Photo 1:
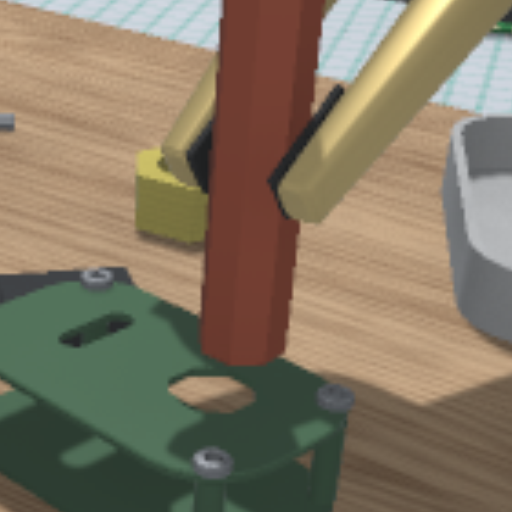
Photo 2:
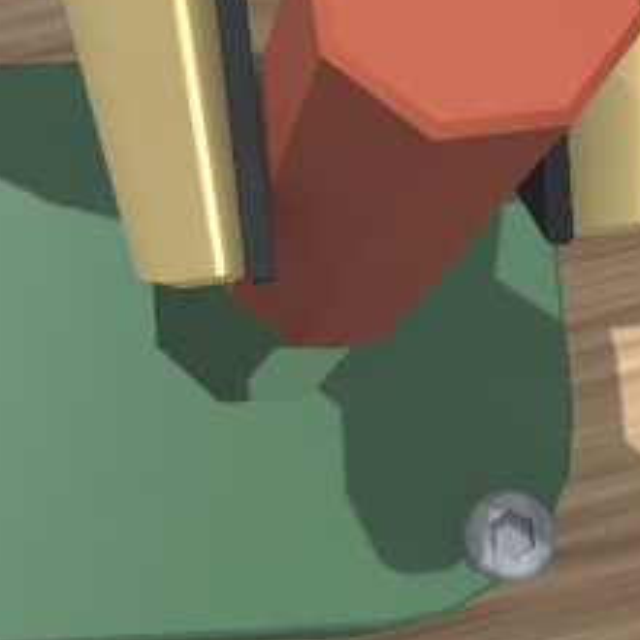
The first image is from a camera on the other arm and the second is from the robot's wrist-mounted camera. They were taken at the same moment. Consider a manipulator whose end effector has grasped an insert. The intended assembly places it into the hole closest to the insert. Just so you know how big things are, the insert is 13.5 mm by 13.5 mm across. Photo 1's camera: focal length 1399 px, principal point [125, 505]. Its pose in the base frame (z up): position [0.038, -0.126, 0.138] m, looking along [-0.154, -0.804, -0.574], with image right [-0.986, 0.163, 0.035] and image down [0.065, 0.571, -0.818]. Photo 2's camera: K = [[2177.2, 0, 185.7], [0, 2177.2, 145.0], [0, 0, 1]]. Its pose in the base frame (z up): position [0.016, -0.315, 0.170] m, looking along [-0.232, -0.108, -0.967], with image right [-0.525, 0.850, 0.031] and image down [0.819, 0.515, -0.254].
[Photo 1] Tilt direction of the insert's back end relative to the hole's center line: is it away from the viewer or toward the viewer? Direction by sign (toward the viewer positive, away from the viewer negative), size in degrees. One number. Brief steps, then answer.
If it were straight, the insert would be seen about 62° from end-on
It's seen about 60° from end-on
Its back end leans 62 - 60 = 2° toward the viewer, so its tip points away from the viewer
So: 2

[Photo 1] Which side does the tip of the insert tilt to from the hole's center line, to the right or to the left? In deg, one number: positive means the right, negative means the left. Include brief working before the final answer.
Tip at [241, 346]
50 mm back along its center line: [269, 35]
If it were straight, that would be at [270, 33]
The difference has a component of 1.3 px to the left
At about 7.13 px/mm, that's 1.3 / 7.13 = 0.2 mm
Its back end leans asin(0.2 / 50) = 0° that way
So: 0

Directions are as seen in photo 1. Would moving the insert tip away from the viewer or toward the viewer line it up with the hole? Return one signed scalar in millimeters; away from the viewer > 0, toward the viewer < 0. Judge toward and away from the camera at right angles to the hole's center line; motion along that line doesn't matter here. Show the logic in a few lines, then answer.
Tip at [241, 346], hole at [212, 389]
Gap along the axis ≈ 9.2 mm
Pushed straight in, it lands at [236, 395]
Its miss has a component of 3.8 px toward the viewer
Scale that way ≈ 3.04 px/mm
Offset = 3.8 / 3.04 = 1.2 mm
So: 1.2

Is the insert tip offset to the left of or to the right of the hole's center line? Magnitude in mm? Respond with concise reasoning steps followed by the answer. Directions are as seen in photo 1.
Tip at [241, 346], hole at [212, 389]
Gap along the axis ≈ 9.2 mm
Pushed straight in, it lands at [236, 395]
Its miss has a component of 25.2 px to the right
Scale that way ≈ 6.05 px/mm
Offset = 25.2 / 6.05 = 4.2 mm
So: Right, 4.2 mm
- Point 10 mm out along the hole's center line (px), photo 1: [216, 336]
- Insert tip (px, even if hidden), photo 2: [323, 244]
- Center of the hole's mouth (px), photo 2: [256, 298]
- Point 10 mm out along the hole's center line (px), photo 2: [266, 270]
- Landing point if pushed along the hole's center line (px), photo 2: [311, 271]

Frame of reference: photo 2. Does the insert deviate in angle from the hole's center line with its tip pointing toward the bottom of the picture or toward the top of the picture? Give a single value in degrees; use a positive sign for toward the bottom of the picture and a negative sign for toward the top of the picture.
-1
